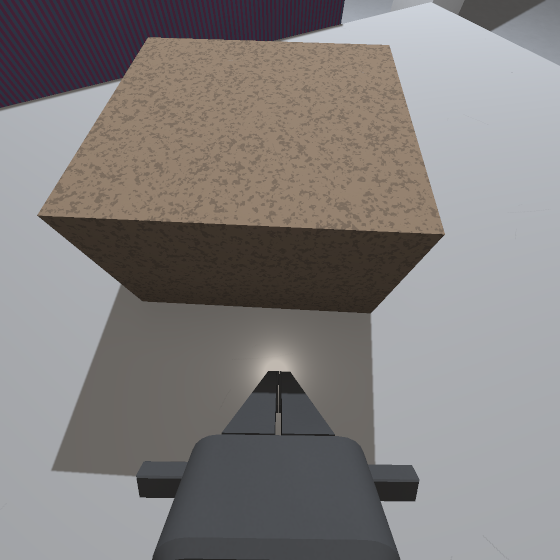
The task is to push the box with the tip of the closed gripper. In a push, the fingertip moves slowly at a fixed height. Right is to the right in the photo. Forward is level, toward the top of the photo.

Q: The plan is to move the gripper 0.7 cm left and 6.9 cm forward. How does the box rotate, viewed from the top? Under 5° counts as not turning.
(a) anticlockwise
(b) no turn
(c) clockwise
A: b

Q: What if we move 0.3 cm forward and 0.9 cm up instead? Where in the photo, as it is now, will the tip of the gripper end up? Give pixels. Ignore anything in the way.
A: [279, 366]
